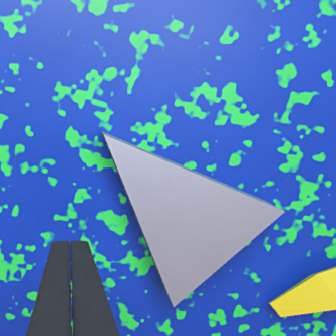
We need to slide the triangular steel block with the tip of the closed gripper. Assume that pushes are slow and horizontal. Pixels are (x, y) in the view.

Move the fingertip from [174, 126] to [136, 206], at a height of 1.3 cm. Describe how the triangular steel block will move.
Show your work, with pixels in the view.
In the view, it goes mostly down.
The center of mass is at [182, 214].
The push's line passes left of the center of mass.
Pushing down, left of the center of mass, turns it counterclockwise.
Answer: It slides, and turns counterclockwise by about 35° (seen from above).
